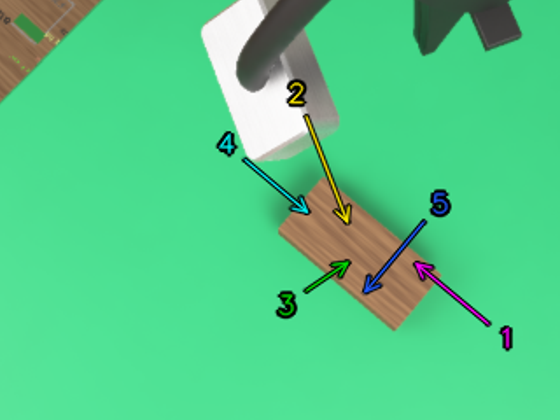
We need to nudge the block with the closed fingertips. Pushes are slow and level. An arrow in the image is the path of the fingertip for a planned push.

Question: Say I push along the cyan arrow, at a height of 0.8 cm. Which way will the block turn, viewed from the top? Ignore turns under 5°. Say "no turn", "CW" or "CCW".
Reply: no turn
